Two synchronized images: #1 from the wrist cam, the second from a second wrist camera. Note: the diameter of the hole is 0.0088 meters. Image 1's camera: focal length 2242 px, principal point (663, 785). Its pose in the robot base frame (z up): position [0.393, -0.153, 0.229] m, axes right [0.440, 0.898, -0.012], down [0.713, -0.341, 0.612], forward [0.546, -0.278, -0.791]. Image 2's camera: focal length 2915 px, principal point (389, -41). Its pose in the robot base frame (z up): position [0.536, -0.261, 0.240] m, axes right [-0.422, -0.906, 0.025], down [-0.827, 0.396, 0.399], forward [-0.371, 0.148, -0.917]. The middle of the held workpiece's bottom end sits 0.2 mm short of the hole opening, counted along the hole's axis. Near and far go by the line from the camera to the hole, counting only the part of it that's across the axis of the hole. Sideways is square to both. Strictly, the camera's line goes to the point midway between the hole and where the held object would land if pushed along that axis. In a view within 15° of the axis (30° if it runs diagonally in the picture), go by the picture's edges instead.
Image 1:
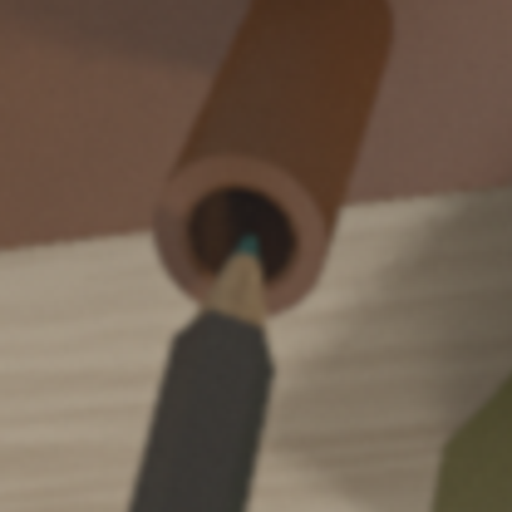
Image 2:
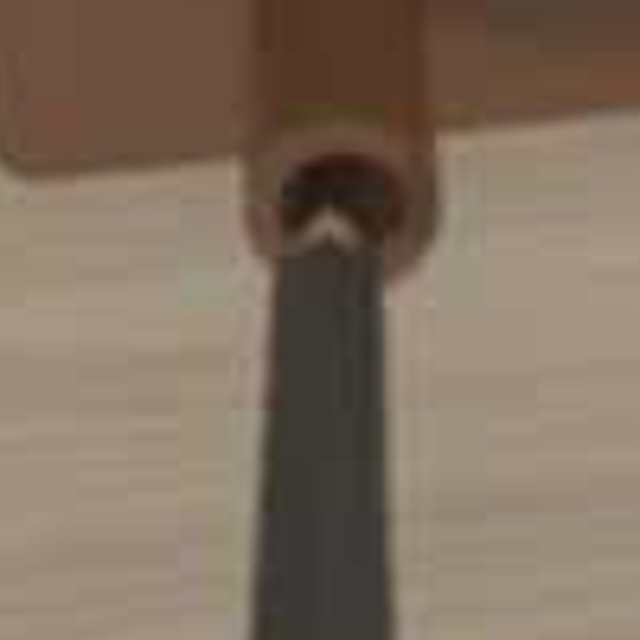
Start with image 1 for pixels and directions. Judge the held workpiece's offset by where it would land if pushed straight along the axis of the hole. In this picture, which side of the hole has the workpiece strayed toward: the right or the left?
It has strayed toward the right.
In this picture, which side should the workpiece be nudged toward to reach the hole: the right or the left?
It should be nudged toward the left.
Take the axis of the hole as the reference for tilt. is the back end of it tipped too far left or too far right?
right
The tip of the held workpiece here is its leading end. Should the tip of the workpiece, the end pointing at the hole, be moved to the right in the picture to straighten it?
Yes
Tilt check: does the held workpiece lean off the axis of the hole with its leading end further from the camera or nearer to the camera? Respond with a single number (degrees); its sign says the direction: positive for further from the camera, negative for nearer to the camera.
-8
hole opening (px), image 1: (239, 239)
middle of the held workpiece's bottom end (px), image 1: (250, 241)
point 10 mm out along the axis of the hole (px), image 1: (219, 293)
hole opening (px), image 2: (342, 211)
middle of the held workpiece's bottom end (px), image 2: (329, 212)
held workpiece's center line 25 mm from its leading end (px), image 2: (328, 347)
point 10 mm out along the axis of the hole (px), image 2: (343, 281)
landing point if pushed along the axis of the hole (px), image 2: (329, 211)
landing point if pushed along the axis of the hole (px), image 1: (250, 239)
